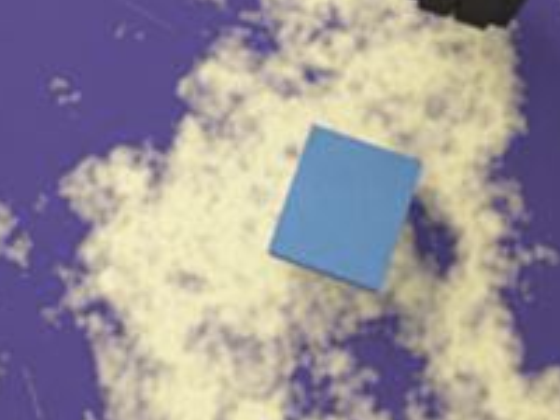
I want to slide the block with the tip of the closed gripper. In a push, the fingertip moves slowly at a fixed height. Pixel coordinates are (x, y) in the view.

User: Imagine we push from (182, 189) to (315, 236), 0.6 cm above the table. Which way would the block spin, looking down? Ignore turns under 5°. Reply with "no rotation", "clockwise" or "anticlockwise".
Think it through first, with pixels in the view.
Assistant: In the view, it goes mostly right.
The center of mass is at (344, 209).
The push's line passes below the center of mass.
Pushing right, below the center of mass, turns it counterclockwise.
Answer: anticlockwise
